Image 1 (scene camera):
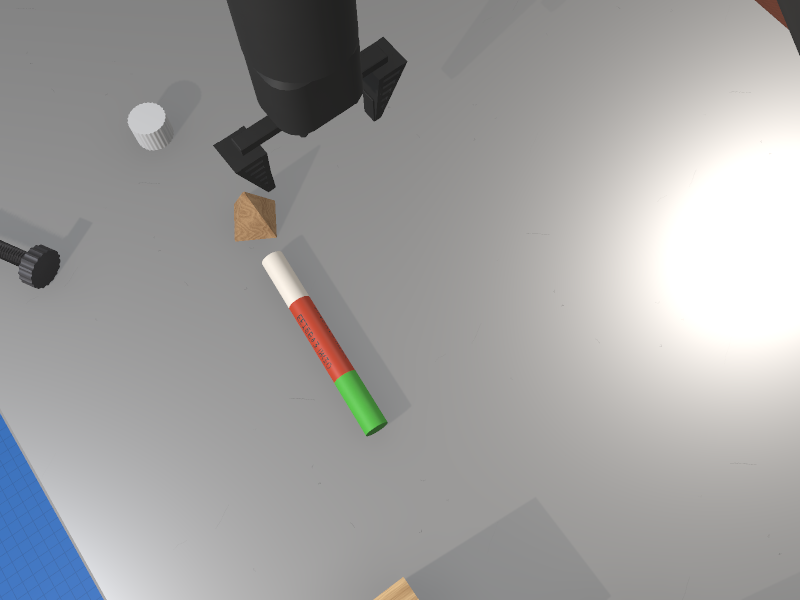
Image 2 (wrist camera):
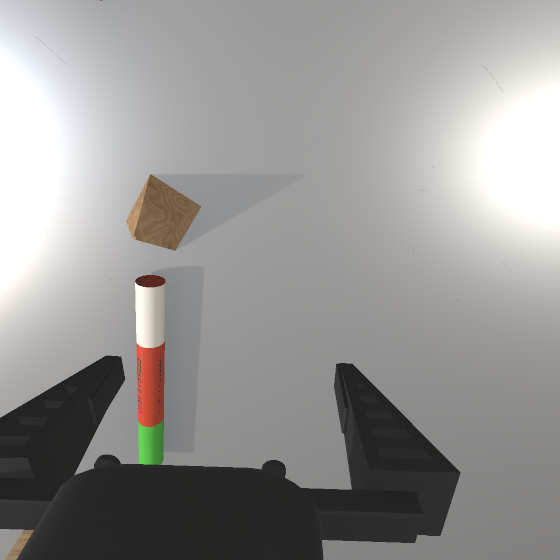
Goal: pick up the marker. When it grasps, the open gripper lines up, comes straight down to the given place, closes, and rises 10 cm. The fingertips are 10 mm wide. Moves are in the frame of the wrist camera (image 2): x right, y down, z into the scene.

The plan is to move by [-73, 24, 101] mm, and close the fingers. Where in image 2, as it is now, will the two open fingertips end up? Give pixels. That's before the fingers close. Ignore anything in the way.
[73, 367] and [193, 371]

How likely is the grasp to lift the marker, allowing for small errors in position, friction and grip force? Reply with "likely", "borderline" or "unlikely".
borderline

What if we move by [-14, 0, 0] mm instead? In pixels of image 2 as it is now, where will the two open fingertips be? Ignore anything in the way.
[84, 367] and [295, 374]

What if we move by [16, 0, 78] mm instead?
[211, 335] and [343, 339]
